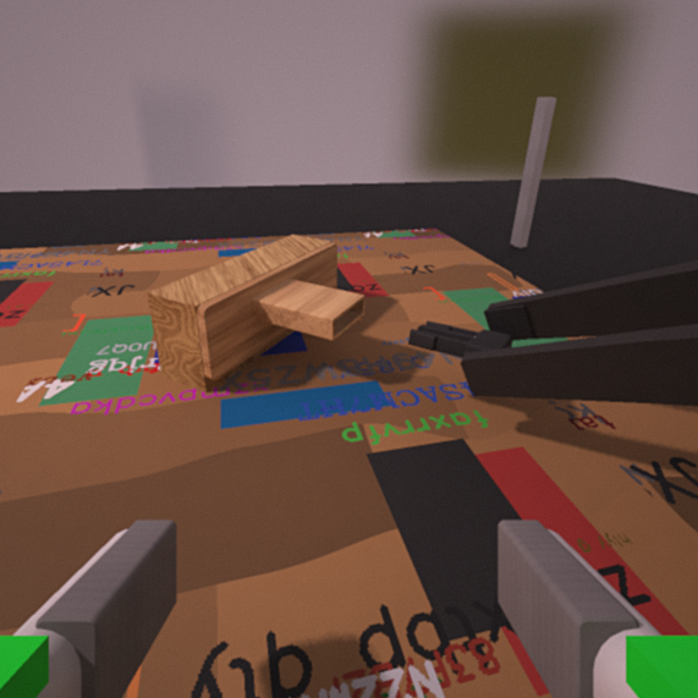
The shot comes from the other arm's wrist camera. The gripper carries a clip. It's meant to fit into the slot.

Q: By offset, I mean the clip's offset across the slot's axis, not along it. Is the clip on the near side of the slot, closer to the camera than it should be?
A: No

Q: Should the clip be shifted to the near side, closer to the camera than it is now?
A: Yes
